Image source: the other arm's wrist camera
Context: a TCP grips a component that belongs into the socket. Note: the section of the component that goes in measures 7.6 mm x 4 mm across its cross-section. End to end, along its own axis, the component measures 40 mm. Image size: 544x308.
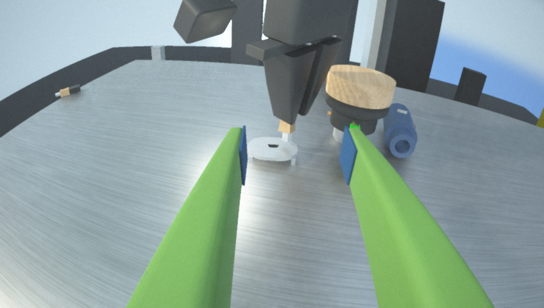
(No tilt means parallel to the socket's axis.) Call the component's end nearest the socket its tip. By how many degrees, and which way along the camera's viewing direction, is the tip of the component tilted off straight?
10° toward the camera

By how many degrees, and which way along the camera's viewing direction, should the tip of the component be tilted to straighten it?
10° away from the camera

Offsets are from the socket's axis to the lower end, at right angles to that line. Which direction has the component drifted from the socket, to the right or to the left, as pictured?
It has drifted to the right.

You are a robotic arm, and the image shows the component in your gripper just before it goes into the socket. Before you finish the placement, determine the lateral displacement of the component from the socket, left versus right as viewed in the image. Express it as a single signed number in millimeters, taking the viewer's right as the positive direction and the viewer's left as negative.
+9.2 mm

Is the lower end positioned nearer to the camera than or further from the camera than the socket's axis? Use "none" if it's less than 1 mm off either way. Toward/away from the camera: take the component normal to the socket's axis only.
further

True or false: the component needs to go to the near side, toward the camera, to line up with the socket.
True

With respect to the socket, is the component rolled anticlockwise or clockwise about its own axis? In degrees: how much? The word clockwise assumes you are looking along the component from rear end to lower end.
Unclear from this view: somewhere between 43° clockwise and 2° anticlockwise. A closer look or another angle would help.

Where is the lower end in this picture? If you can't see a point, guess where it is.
(285, 140)

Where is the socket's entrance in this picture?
(273, 146)

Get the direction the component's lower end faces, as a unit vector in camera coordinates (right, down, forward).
[-0.08, 0.91, 0.40]

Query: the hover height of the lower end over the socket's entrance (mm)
4.3 mm

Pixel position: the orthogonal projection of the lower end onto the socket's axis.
(273, 141)

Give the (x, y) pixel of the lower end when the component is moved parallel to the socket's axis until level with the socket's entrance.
(285, 145)

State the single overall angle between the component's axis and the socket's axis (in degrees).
10°
